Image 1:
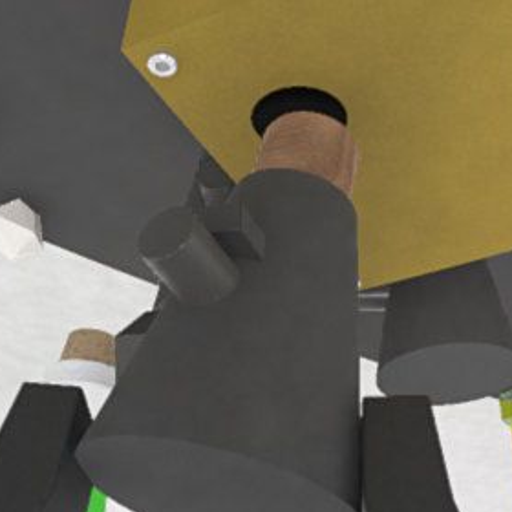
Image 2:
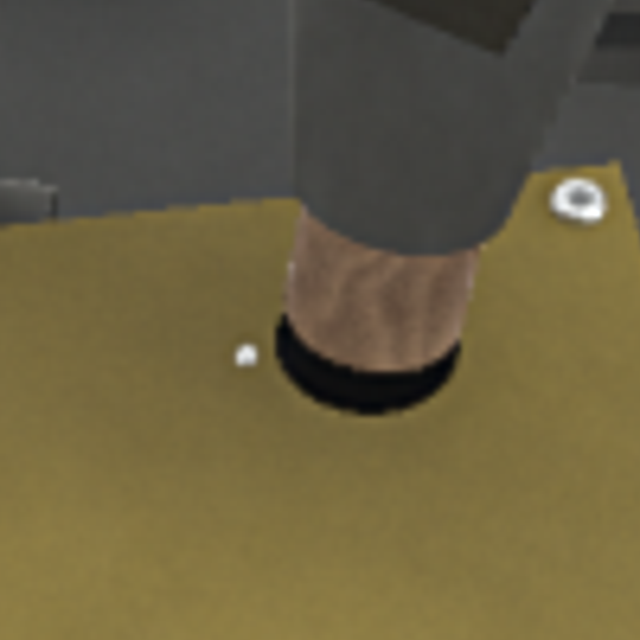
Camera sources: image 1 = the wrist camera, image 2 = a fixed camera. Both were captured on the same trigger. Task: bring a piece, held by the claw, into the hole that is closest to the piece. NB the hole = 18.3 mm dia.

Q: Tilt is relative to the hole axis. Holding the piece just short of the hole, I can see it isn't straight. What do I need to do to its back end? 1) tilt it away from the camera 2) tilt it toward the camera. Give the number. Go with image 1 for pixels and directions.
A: 1

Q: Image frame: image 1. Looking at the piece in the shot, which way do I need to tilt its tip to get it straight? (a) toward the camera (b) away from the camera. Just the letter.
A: a

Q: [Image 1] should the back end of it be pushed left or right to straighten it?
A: right

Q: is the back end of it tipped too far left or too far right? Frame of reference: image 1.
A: left

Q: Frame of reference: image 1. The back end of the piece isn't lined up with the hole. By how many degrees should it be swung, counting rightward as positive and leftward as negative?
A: +12°

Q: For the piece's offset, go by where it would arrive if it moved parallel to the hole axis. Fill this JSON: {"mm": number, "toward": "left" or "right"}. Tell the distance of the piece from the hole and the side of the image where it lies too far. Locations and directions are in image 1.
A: {"mm": 2.4, "toward": "right"}

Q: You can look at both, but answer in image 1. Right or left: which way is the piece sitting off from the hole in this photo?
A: right

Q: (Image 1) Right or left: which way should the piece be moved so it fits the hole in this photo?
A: left
